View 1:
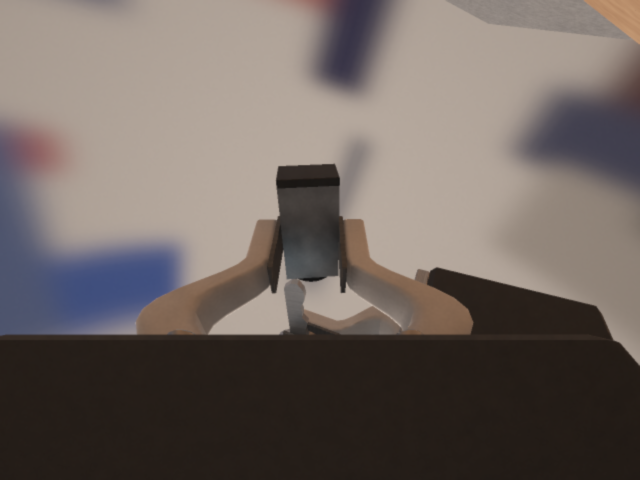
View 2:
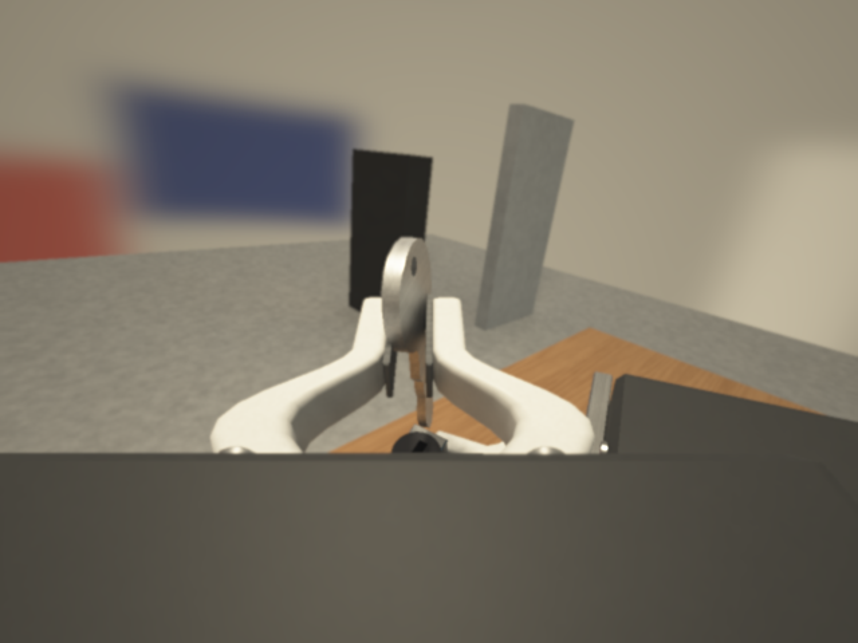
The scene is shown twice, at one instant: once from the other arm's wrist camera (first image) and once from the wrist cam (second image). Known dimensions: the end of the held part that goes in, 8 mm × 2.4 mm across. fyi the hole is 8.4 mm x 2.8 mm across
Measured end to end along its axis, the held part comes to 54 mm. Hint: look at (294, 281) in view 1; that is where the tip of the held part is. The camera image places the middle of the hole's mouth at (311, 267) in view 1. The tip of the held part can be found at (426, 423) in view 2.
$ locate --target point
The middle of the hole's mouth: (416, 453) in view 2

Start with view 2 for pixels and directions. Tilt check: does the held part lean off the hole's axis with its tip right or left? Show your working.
Tip at (426, 423)
50 mm back along its center line: (405, 264)
If it were straight, that would be at (424, 269)
The difference has a component of 19.1 px left
At about 5.06 px/mm, that's 19.1 / 5.06 = 3.8 mm
Its rear end leans asin(3.8 / 50) = 4° that way, so its tip points right
Answer: Right
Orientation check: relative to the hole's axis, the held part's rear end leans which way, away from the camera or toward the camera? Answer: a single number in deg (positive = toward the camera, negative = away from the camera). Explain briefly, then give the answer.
Tip at (426, 423)
50 mm back along its center line: (405, 264)
If it were straight, that would be at (424, 269)
The difference has a component of 5.4 px away from the camera
At about 2.65 px/mm, that's 5.4 / 2.65 = 2.0 mm
Its rear end leans asin(2.0 / 50) = 2° that way, so its tip points toward the camera
Answer: -2
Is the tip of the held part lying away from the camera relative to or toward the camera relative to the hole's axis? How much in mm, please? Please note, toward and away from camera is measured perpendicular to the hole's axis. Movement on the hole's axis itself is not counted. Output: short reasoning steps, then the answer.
View 2: tip at (426, 423), hole at (416, 453)
View 1: tip at (294, 281), hole at (311, 267)
Let g be the gap along the axis, d the offset away from view 2's camera, and s the offset to the right in view 2
s ≈ 3.1 mm
In view 2 it looks 7.6 mm out along the axis: 0.53 g + 0.85 d - 0.02 s = 7.6
In view 1 it looks 4.5 mm out along the axis: 0.78 g - 0.33 d + 0.54 s = 4.5
Solving: g = 5.9 mm, d = 5.3 mm
Answer: Away, 5.3 mm
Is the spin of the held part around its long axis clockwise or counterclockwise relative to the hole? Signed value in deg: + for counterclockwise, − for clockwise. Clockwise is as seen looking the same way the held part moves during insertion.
16
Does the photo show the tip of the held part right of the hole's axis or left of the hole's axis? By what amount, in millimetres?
Right, 3.1 mm
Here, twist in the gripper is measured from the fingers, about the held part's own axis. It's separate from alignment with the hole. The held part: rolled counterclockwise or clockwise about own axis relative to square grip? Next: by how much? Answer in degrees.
Clockwise, 13°
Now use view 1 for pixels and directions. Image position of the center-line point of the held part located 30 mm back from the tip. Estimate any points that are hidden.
(300, 331)
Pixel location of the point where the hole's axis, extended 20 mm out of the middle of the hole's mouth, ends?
(313, 309)
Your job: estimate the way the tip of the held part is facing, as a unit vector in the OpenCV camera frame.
[-0.02, -0.79, -0.61]
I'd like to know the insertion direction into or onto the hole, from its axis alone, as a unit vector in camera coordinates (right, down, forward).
[-0.02, -0.84, -0.54]
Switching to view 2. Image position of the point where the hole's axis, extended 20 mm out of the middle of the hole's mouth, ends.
(414, 407)
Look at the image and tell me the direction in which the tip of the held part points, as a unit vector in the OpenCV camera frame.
[0.08, 0.80, 0.59]
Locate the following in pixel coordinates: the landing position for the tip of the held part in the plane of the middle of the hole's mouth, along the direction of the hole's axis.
(426, 436)
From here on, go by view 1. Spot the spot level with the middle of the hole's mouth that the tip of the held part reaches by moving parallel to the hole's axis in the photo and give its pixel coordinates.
(293, 268)
